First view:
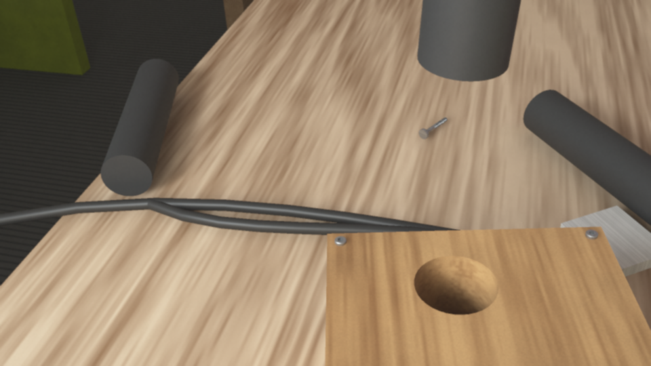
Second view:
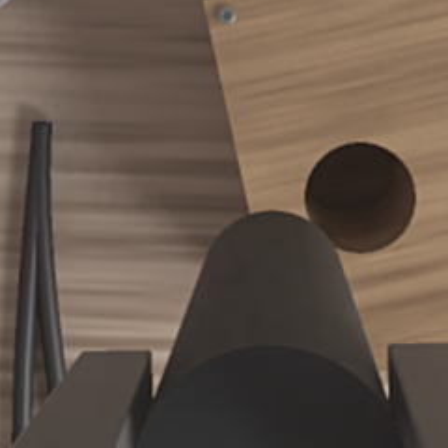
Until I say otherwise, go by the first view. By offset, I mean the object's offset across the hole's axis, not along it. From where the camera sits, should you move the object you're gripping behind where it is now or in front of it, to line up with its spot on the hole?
In front

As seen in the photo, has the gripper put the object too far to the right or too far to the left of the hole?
It has put it too far to the left.

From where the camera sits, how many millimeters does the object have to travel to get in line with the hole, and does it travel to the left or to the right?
4 mm, to the right

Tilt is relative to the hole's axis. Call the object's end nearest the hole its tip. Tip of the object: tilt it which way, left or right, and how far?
3° to the right

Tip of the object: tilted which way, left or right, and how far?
3° to the left

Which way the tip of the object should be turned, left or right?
It should be turned to the right.
